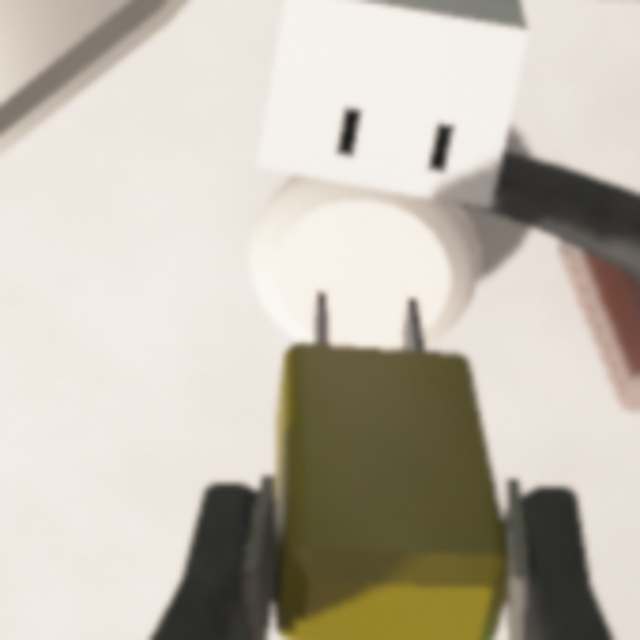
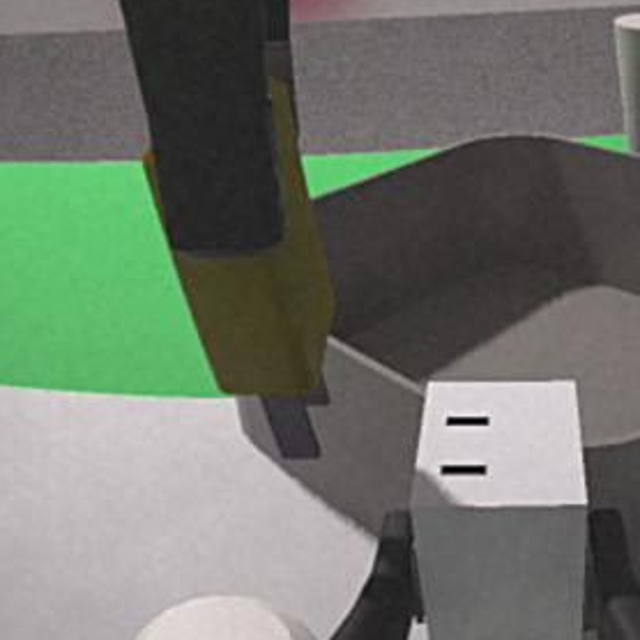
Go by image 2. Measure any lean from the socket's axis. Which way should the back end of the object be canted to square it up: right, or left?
It should be canted right.
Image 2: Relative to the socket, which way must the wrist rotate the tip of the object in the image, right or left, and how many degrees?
Left, 6 degrees
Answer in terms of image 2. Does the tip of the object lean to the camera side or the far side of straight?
It leans to the far side, by 5°.
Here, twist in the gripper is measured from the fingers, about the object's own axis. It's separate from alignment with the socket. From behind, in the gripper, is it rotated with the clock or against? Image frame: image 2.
with
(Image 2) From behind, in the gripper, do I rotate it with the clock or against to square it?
against
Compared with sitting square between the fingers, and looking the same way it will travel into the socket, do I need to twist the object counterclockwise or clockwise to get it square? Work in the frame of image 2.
counterclockwise
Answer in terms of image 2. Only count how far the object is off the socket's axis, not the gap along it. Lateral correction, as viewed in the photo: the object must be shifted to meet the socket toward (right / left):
Right
